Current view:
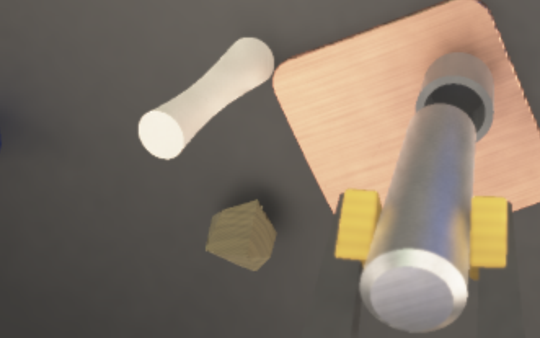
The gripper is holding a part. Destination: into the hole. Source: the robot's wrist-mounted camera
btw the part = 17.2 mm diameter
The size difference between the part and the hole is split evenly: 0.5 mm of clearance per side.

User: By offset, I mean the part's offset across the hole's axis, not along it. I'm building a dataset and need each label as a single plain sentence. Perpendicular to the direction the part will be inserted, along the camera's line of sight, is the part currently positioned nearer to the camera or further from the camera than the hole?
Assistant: It is positioned nearer to the camera.
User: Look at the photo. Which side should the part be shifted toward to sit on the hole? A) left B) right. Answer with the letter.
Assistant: B
